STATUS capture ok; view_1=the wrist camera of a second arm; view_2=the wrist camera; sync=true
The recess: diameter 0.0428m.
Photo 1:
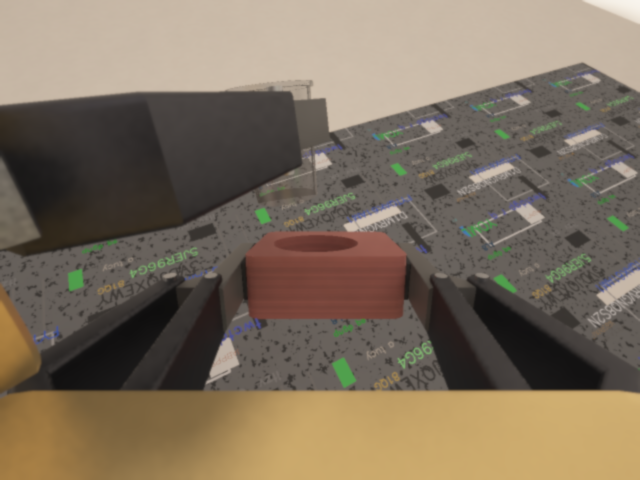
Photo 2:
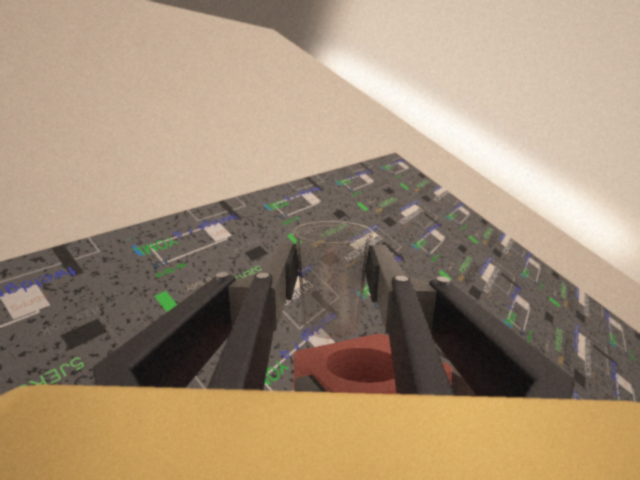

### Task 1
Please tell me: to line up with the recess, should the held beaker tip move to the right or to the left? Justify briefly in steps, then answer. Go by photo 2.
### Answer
Tip at (331, 322), recess at (363, 363)
Gap along the axis ≈ 22.2 mm
Pushed straight in, it lands at (330, 361)
Its miss has a component of 33.1 px to the left
Scale that way ≈ 1.8 px/mm
Offset = 33.1 / 1.8 = 18.4 mm
Final answer: right
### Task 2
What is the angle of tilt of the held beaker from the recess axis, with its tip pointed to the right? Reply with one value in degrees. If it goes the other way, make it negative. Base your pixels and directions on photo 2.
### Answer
-1
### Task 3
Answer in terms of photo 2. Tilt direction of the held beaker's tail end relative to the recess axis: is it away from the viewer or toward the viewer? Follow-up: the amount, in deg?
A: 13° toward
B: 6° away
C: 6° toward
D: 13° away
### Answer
A
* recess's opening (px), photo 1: (315, 242)
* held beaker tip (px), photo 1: (287, 197)
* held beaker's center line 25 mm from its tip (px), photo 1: (279, 148)
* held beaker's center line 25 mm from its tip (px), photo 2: (331, 281)
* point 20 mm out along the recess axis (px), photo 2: (364, 327)
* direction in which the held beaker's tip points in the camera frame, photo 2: [-0.01, 0.96, 0.29]
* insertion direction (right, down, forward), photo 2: [-0.01, 1.00, 0.06]
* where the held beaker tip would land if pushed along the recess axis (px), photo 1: (288, 238)
